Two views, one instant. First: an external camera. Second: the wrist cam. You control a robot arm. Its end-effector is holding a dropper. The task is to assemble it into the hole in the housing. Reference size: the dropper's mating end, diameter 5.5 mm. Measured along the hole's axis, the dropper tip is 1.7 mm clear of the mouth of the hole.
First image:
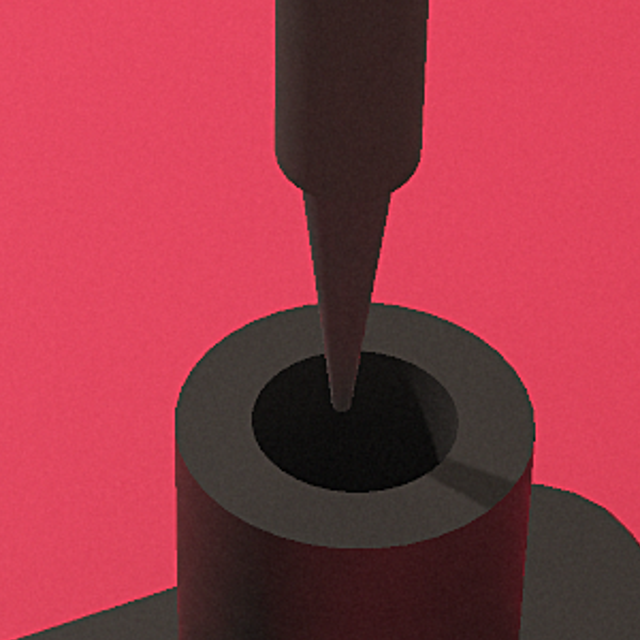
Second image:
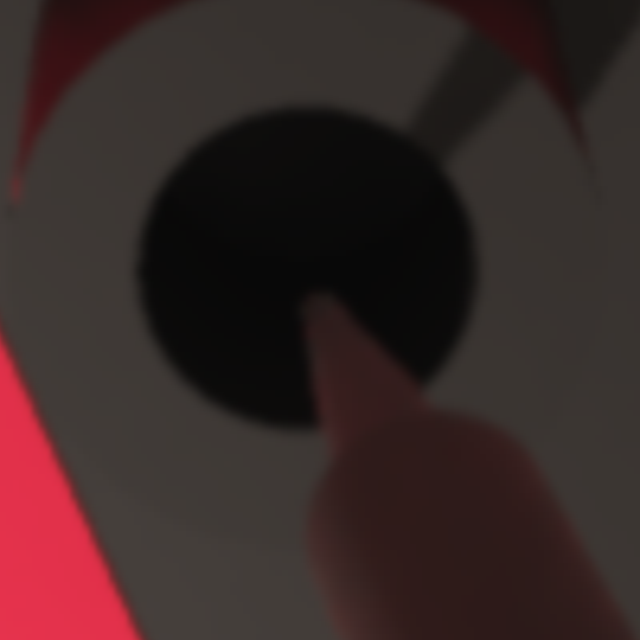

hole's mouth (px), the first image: x=355, y=420
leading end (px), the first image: x=341, y=404
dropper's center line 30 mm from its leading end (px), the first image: x=350, y=49
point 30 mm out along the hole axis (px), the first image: x=367, y=18
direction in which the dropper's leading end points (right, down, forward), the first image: [-0.02, 0.64, 0.77]
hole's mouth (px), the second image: x=308, y=270
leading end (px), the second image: x=319, y=307
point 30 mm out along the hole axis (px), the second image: x=324, y=565
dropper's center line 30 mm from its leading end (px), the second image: x=474, y=617
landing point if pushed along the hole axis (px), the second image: x=318, y=293
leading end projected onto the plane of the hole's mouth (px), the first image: x=341, y=424
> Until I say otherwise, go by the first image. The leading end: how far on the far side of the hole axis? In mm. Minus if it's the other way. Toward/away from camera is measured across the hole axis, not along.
0
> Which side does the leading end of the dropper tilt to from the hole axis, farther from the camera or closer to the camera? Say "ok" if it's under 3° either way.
farther
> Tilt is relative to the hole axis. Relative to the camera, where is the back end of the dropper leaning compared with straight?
Toward the camera
